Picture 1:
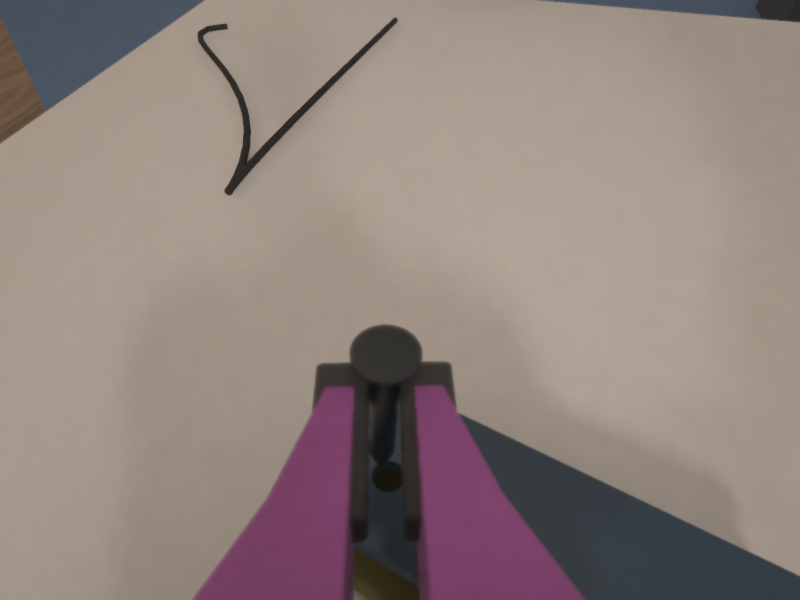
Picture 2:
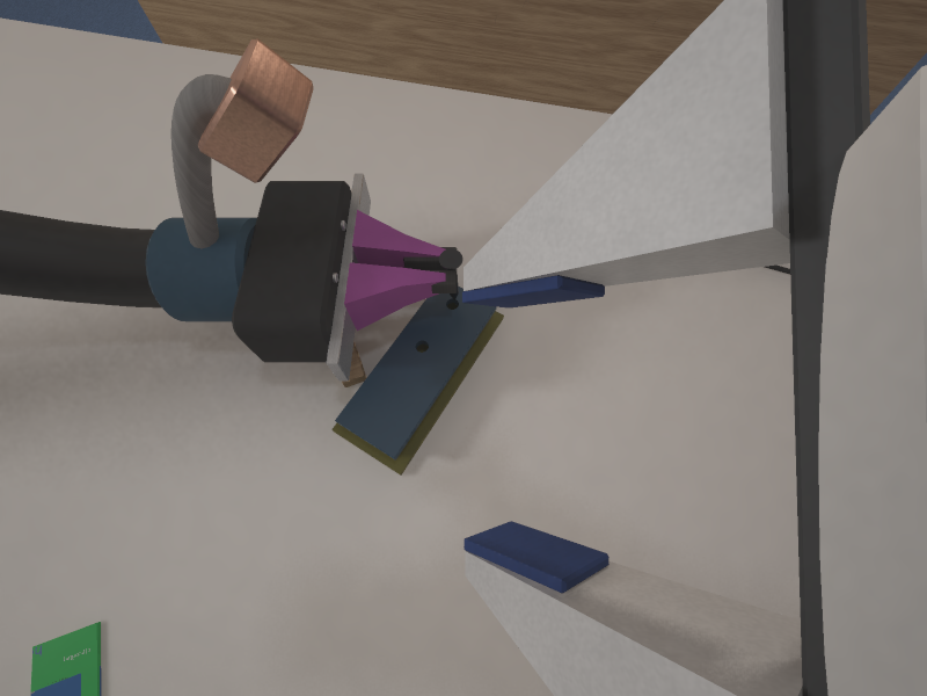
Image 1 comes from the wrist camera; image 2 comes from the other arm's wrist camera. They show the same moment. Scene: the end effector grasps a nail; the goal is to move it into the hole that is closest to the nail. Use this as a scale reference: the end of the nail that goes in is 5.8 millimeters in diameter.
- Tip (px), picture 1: (380, 466)
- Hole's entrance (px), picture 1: (388, 475)
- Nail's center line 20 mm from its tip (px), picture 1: (382, 422)
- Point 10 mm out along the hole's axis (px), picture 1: (388, 455)
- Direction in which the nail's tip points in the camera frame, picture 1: [-0.05, 0.68, 0.73]
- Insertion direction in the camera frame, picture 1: [-0.01, 0.69, 0.72]
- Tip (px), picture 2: (454, 299)
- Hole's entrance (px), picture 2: (452, 304)
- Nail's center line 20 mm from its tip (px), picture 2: (453, 282)
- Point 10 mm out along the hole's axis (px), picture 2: (452, 295)
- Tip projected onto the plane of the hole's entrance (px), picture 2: (454, 301)
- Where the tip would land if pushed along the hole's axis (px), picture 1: (380, 470)
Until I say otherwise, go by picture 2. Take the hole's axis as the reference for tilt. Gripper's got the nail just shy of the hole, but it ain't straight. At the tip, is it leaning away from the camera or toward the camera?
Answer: Away
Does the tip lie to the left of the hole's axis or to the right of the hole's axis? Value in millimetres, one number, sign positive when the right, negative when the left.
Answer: 1
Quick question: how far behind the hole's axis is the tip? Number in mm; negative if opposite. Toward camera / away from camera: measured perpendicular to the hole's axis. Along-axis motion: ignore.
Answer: 2
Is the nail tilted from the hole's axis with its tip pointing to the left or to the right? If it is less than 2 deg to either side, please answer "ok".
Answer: ok
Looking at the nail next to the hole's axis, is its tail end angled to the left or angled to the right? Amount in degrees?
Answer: Left, 1.3 deg
